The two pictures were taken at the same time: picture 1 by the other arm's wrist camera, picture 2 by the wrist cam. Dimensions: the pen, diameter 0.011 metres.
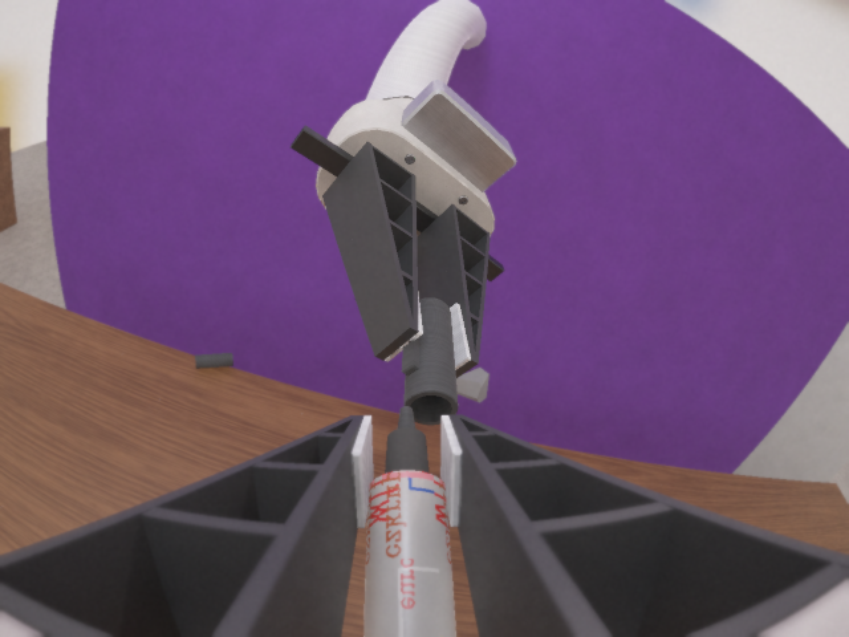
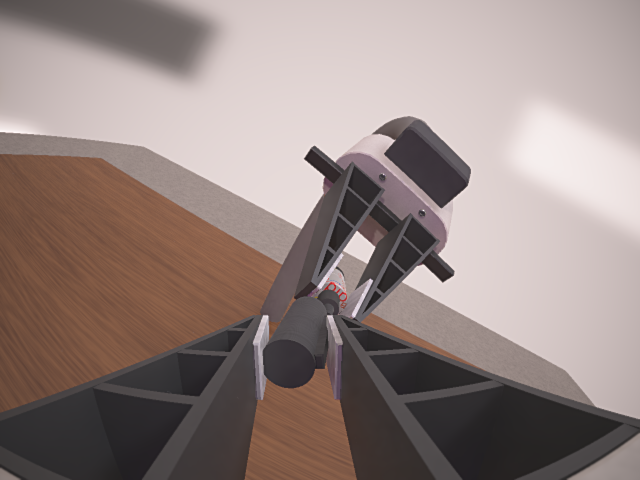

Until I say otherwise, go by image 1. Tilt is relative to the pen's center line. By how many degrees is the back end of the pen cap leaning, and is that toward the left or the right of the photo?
2°, toward the right.
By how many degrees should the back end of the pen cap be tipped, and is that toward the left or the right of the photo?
2°, toward the left.
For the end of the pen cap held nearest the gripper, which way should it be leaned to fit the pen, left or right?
left
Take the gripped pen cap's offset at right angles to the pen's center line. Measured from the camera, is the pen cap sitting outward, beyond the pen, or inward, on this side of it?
Outward
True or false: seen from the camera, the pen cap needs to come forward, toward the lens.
True
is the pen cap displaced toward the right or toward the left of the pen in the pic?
toward the right
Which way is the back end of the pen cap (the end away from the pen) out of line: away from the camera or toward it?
Away from the camera
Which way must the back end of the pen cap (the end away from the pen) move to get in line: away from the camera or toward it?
Toward it
